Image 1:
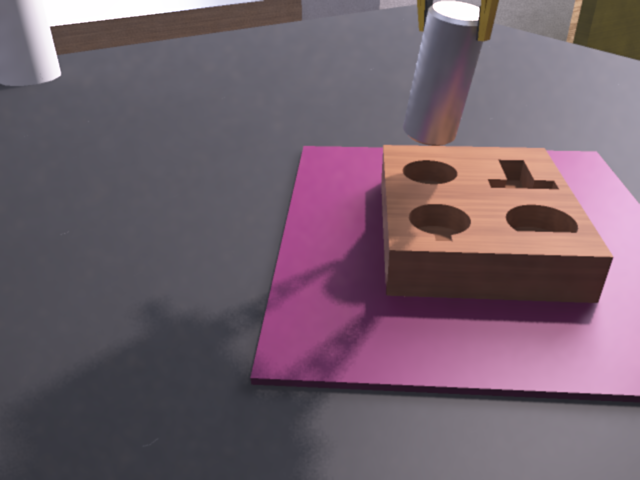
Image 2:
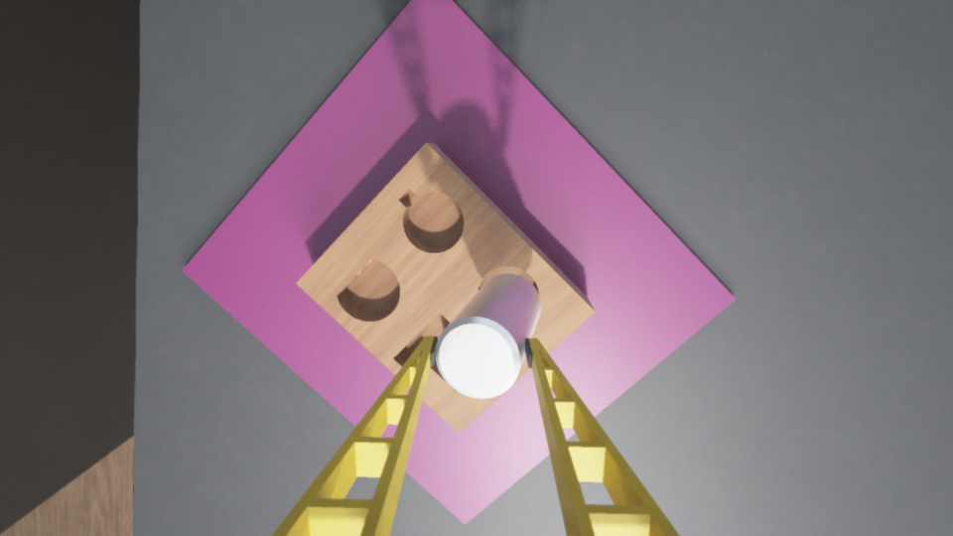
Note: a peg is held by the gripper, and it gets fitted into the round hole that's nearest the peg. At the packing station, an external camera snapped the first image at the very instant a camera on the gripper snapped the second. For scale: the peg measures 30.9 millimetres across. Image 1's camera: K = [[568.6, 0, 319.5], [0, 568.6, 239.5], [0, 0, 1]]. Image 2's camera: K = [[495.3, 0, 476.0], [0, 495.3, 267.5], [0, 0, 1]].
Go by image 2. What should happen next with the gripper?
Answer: Swing the peg's tail end 10° right, pivoting on its tip. Move the peg 1 mm left and 4 mm away from the camera. Then slide it straight in.

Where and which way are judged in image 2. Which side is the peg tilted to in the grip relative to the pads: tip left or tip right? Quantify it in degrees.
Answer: 13° right
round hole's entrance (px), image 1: (429, 171)
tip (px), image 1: (428, 133)
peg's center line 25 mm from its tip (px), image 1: (438, 94)
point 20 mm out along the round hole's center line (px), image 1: (433, 141)
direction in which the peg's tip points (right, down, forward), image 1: [-0.10, 0.76, 0.64]
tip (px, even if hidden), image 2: (509, 303)
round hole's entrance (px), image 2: (508, 296)
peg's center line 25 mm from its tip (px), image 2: (499, 319)
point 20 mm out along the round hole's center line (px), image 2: (507, 307)
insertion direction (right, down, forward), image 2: [0.07, -0.22, 0.97]
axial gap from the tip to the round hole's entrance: 25 mm
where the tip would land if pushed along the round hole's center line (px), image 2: (509, 289)
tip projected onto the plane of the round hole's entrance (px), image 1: (424, 173)
